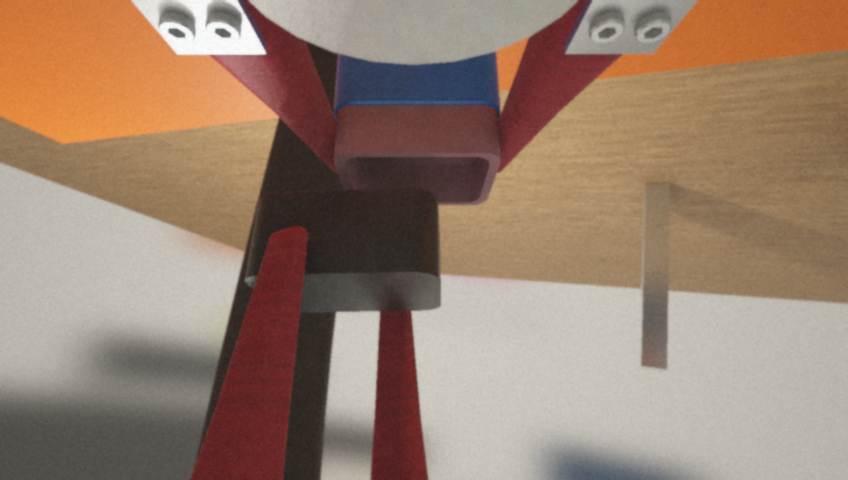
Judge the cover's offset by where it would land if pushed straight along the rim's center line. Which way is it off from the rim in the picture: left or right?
Left
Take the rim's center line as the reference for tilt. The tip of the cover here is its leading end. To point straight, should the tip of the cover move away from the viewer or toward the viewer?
toward
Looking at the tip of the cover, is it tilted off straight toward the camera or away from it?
Away
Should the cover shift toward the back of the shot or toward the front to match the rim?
Toward the front
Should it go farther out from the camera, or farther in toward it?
Farther in toward the camera, 5 mm.
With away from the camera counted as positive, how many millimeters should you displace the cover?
-5 mm
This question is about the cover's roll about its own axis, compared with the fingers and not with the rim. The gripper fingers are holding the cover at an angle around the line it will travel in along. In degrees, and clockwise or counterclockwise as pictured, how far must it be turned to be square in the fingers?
25 degrees, counterclockwise
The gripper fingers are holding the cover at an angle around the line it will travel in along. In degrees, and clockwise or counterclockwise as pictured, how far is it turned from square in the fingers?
25 degrees, clockwise
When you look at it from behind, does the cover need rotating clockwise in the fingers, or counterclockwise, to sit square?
counterclockwise
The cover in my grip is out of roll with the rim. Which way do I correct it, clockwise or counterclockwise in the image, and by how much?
Clockwise, by 4°.
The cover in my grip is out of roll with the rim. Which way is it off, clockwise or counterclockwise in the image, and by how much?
Counterclockwise, by 4°.
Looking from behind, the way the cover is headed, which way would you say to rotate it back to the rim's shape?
Clockwise.
